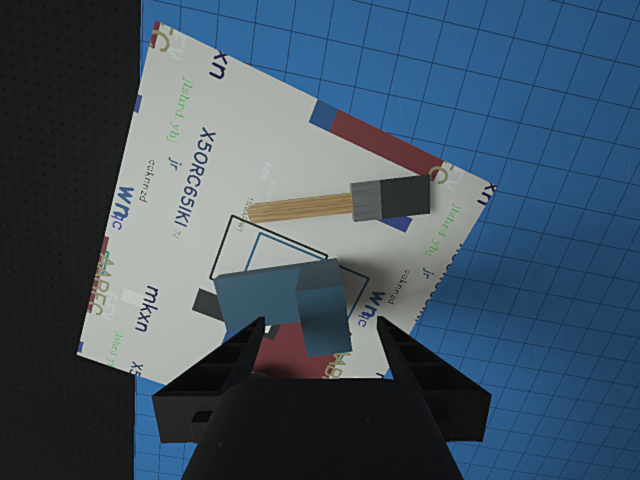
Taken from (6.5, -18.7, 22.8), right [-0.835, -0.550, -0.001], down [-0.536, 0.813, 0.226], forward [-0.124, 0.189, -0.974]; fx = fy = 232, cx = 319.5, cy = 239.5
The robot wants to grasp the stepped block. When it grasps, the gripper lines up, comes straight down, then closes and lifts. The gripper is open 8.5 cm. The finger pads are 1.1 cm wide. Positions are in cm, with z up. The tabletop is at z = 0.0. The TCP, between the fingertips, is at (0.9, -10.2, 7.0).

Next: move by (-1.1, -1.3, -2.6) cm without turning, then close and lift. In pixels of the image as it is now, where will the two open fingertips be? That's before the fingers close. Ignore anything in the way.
(290, 300) and (388, 299)

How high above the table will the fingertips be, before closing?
4.4 cm

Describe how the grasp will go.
It's held firmly, and lifts cleanly.

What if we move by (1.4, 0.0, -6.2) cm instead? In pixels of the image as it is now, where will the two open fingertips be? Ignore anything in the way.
(267, 281) and (351, 280)

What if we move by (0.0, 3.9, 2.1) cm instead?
(230, 381) and (350, 380)
